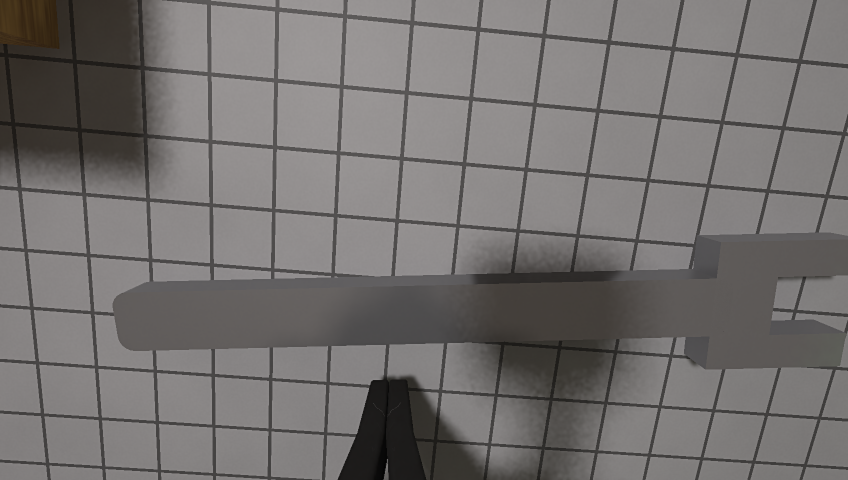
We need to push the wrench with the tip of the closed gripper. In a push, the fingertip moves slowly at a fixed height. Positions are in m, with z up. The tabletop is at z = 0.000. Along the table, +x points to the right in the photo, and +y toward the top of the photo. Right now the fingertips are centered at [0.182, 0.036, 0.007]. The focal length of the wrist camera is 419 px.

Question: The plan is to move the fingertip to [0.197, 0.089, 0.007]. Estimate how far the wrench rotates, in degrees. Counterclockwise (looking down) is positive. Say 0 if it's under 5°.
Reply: -21

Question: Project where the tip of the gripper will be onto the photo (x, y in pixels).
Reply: [439, 234]

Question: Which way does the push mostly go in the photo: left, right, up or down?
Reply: up

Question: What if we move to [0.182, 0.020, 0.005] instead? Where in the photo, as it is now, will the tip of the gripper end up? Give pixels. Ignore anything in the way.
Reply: [391, 437]

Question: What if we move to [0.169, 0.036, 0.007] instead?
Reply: [350, 396]
